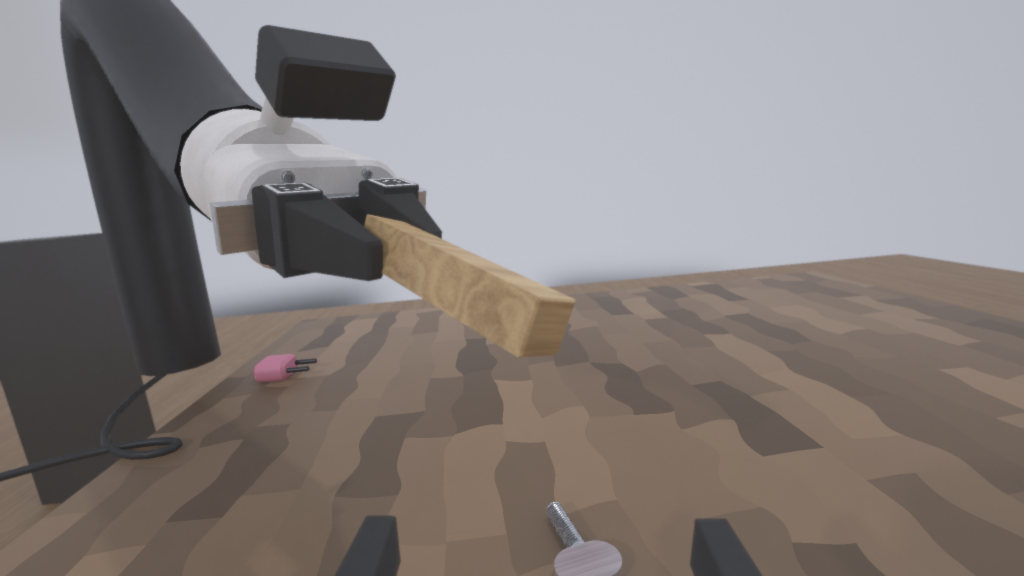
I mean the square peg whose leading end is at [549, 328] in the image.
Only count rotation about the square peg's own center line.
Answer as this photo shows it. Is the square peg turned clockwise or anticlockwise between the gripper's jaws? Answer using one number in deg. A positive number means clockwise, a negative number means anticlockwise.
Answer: 17
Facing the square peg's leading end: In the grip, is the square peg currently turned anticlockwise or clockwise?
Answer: clockwise
